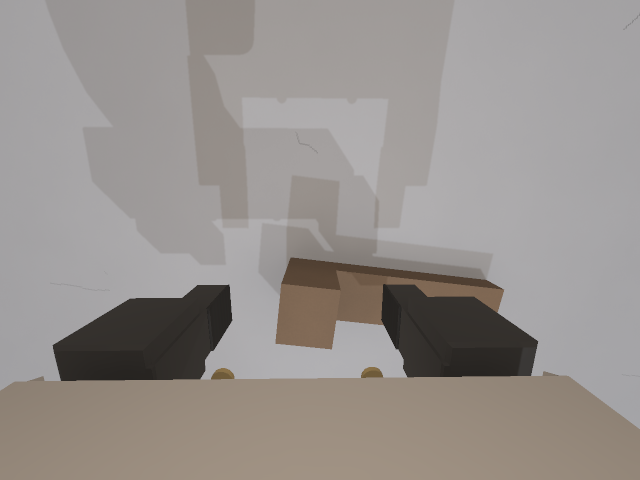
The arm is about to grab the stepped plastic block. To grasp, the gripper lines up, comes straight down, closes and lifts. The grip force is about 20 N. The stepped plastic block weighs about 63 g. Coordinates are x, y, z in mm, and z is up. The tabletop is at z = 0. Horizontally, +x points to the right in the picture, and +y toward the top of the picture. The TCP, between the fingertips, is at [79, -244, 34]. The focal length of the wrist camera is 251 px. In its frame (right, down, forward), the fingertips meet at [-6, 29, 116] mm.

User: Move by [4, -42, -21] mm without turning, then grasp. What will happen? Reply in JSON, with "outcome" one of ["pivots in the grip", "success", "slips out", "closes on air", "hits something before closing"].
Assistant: {"outcome": "closes on air"}

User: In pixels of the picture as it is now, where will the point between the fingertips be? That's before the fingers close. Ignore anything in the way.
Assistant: [316, 353]

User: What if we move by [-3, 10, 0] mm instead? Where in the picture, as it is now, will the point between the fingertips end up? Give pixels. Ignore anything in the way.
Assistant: [301, 281]

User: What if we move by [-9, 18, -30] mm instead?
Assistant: [293, 248]
